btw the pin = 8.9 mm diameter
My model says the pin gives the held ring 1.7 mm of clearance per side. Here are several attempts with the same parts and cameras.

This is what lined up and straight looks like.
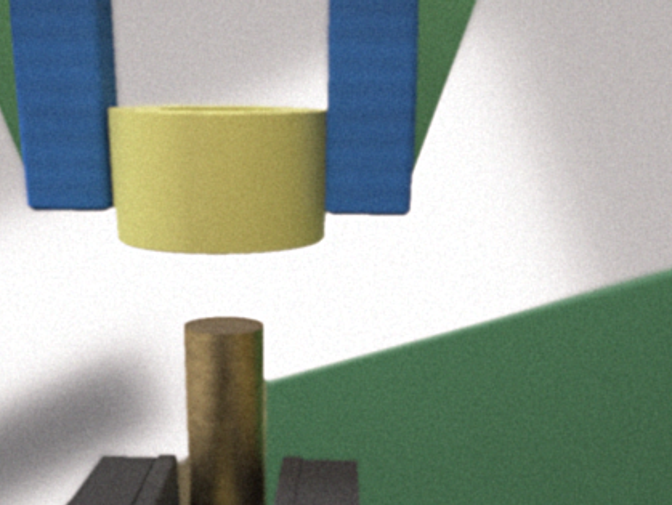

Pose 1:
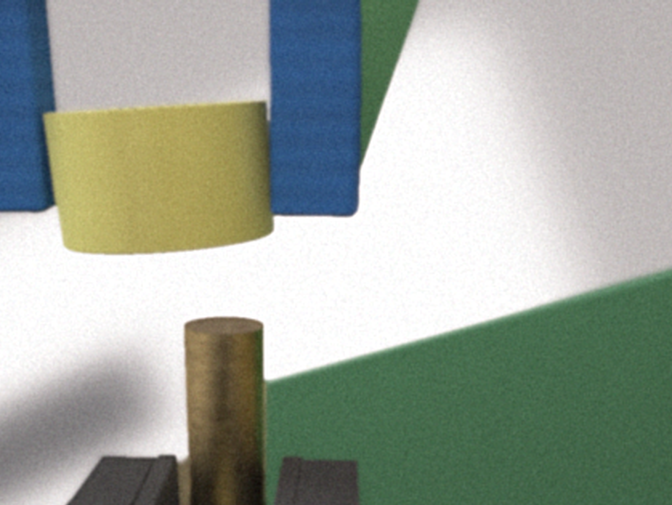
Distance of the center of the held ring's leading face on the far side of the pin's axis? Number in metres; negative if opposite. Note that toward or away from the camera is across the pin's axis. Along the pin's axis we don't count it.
-0.0017
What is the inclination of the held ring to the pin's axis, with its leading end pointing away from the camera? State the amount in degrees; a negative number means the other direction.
-1
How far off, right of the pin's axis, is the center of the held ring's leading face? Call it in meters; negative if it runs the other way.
-0.0053
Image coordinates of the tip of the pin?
(224, 324)

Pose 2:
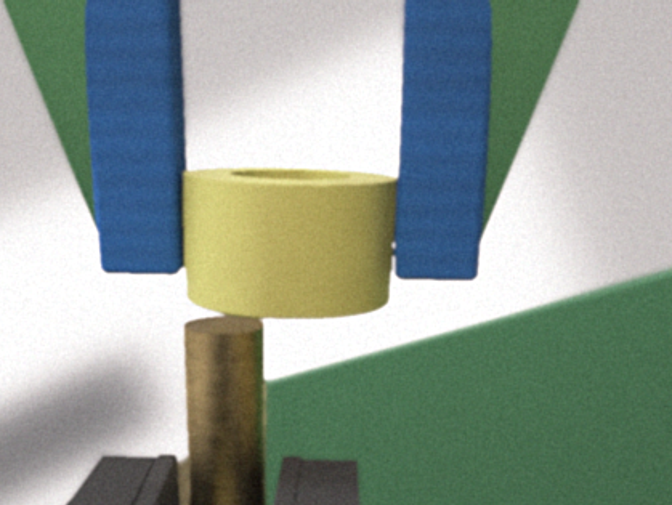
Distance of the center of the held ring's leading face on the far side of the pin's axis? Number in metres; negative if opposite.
-0.0006
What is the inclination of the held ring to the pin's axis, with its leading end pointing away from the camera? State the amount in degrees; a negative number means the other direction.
-1
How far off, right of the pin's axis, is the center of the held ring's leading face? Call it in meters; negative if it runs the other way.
0.0069
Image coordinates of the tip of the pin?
(224, 324)

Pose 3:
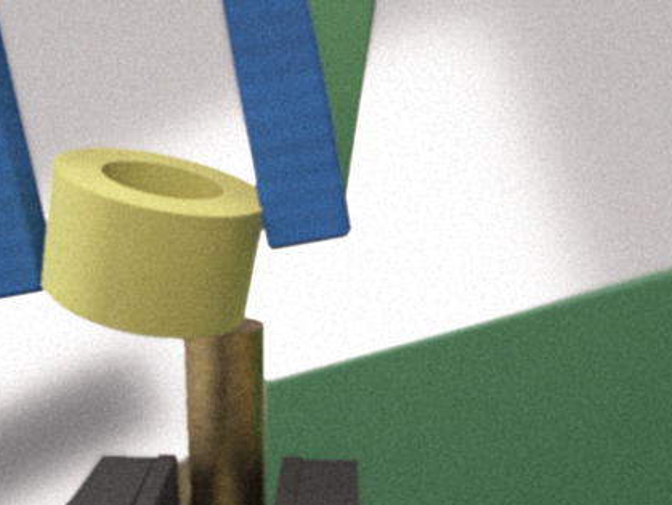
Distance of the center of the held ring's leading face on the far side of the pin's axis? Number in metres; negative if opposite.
0.0014
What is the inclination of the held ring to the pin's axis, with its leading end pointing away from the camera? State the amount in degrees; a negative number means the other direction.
9
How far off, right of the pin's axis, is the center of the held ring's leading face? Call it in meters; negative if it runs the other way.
-0.0082
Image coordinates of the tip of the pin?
(224, 324)

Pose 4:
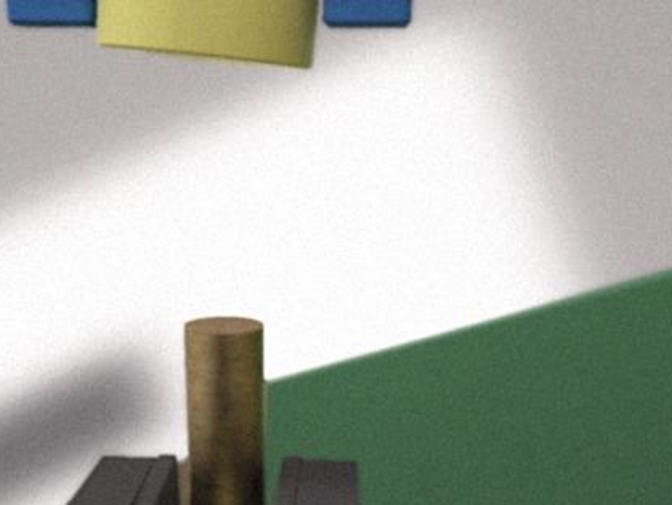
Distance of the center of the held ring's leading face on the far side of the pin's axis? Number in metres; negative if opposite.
0.0036
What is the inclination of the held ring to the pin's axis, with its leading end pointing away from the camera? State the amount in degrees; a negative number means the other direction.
-1
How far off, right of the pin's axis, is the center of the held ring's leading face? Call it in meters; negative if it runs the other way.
-0.0012
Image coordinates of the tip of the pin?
(224, 324)

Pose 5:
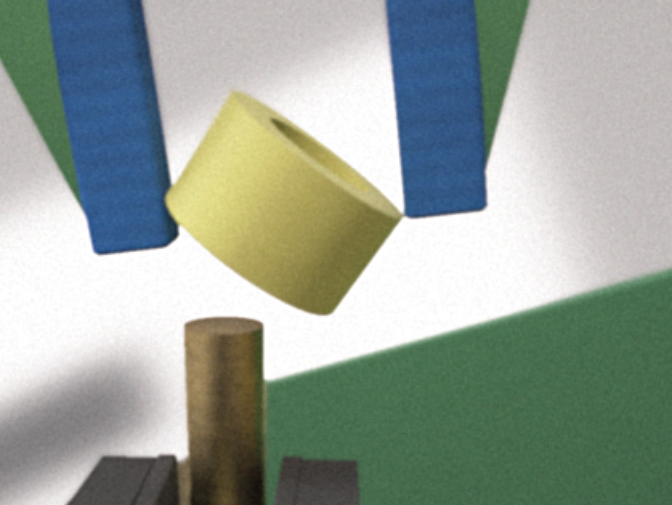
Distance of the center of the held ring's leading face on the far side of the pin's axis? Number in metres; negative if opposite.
0.0026
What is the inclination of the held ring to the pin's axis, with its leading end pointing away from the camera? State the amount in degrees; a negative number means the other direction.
7
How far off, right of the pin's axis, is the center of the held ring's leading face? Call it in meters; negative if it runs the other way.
0.0031
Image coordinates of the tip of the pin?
(224, 324)

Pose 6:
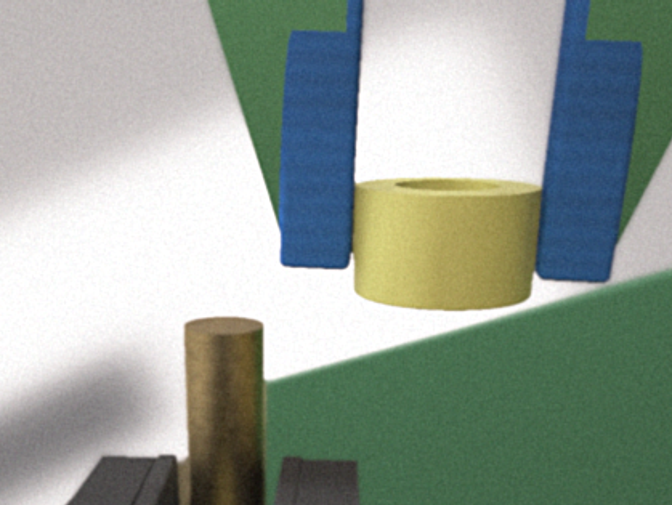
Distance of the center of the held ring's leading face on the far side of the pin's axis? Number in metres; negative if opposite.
0.0171
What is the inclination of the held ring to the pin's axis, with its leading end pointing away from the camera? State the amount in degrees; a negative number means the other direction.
0
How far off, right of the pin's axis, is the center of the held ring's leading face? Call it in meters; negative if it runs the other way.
0.0247
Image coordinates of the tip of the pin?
(224, 324)

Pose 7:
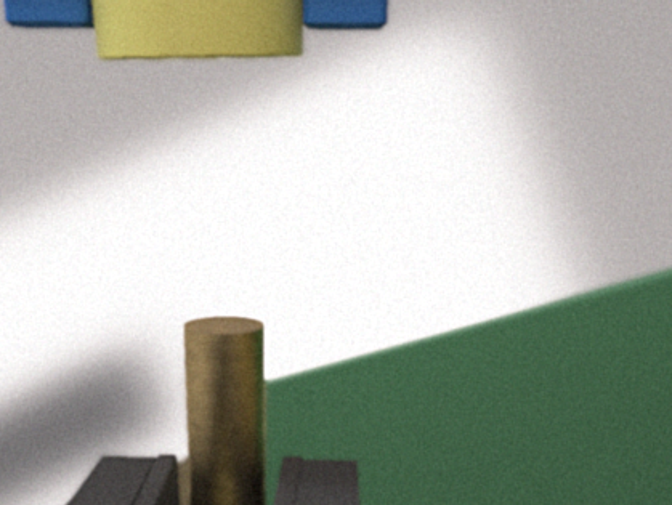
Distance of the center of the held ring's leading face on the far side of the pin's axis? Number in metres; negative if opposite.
0.0090
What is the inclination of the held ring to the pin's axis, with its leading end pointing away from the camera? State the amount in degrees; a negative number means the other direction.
0
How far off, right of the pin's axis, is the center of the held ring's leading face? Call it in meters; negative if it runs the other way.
-0.0017
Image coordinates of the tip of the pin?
(224, 324)
